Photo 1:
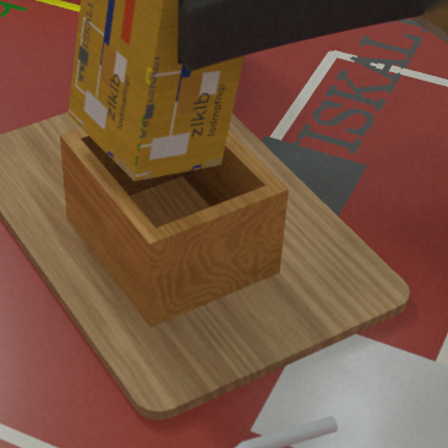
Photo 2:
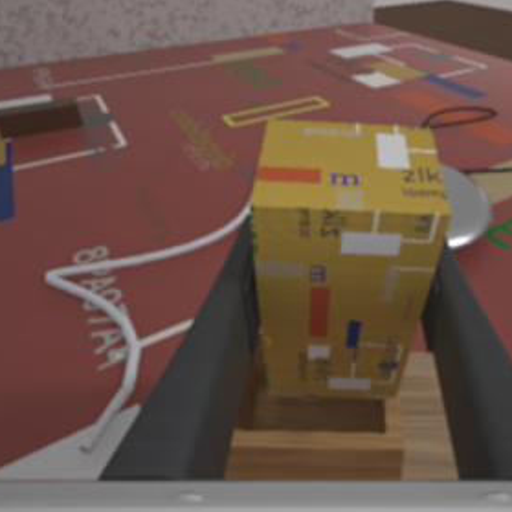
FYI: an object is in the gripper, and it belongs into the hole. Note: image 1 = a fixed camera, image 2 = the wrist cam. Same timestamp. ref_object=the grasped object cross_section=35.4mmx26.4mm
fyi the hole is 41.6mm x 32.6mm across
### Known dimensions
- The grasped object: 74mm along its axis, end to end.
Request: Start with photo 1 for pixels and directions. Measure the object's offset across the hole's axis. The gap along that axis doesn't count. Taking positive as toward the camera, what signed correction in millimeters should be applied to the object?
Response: +3 mm

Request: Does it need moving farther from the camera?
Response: No.

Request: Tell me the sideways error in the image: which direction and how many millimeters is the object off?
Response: Left, 7 mm

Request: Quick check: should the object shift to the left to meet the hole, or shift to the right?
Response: It should shift to the right.

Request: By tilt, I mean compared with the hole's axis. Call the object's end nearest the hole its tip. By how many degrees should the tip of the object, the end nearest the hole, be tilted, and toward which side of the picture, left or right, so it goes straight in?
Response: 9° to the right

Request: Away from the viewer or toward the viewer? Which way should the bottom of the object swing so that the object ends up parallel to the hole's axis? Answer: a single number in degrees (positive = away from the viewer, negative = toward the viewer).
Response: +9
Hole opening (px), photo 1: [170, 161]
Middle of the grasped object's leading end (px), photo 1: [143, 139]
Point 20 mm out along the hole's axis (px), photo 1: [171, 99]
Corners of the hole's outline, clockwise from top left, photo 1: [80, 138], [183, 102], [265, 185], [156, 228]
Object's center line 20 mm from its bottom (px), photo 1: [154, 70]
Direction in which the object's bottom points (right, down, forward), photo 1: [-0.14, 0.79, 0.59]
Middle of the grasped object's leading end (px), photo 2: [332, 352]
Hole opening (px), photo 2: [312, 378]
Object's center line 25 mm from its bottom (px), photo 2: [337, 304]
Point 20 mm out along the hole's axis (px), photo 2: [310, 329]
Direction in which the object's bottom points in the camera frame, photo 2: [-0.06, 0.76, 0.65]
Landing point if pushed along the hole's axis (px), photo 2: [333, 364]
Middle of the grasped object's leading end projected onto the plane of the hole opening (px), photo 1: [143, 155]
